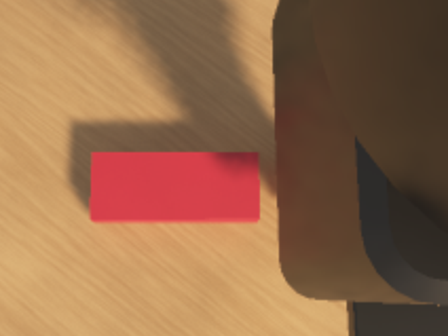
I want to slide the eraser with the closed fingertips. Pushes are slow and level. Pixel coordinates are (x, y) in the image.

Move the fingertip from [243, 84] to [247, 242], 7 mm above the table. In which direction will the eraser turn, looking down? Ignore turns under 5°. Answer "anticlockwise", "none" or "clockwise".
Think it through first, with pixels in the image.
In the image, it goes mostly down.
The center of mass is at [175, 188].
The push's line passes right of the center of mass.
Pushing down, right of the center of mass, turns it clockwise.
Answer: clockwise
